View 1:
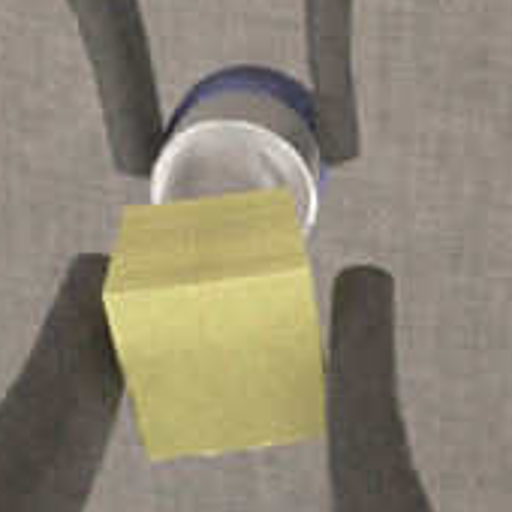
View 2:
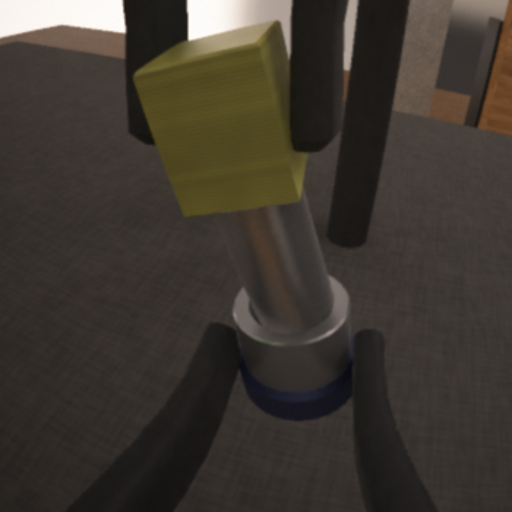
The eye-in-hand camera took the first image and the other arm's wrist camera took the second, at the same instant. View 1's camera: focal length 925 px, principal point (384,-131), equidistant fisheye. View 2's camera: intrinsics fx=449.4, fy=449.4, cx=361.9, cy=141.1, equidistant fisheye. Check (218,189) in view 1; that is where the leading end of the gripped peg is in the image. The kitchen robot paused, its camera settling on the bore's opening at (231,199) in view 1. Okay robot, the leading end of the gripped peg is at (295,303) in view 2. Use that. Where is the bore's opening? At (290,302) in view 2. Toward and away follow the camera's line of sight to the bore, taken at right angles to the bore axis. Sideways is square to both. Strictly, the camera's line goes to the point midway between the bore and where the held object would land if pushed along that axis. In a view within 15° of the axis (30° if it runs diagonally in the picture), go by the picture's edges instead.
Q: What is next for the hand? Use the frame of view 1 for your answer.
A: Tilt the gripped peg's tail end 7 deg left and 8 deg farther from the camera, pivoting on its tip. Move the gripped peg 2.0 mm right and 1.4 mm farther from the camera. Then push it straight in.
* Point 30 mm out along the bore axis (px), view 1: (192,309)
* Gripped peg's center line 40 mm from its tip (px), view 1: (222,323)
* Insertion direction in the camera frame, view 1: [-0.01, -0.06, 1.00]
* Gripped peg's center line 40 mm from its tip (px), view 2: (228,105)
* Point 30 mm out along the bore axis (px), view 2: (276,161)
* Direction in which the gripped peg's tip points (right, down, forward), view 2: [0.17, 0.89, 0.42]
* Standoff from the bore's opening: 1.5 mm
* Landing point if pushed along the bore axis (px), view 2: (295,309)
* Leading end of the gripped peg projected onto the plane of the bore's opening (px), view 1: (220,185)

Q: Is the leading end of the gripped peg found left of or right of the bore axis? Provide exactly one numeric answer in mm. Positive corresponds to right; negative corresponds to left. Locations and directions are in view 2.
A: 0.7
